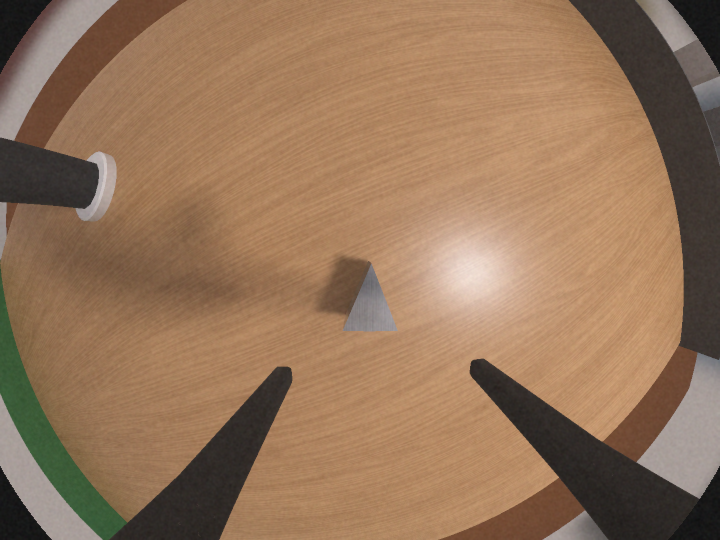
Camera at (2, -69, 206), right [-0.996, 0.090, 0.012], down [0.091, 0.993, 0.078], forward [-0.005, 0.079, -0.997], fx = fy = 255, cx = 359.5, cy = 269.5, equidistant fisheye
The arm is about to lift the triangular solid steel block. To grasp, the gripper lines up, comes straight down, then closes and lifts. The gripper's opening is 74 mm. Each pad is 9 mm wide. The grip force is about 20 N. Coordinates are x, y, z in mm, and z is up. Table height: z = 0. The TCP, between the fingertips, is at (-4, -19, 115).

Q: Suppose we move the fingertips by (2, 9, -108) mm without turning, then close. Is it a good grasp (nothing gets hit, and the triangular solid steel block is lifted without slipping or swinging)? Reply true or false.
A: false

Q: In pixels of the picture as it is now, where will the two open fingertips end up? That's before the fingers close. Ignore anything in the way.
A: (323, 322) and (413, 320)

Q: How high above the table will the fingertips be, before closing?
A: 7 mm

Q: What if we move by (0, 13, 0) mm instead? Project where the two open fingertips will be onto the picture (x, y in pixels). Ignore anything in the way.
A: (297, 400) and (468, 392)

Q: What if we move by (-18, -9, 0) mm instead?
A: (333, 353) and (507, 341)
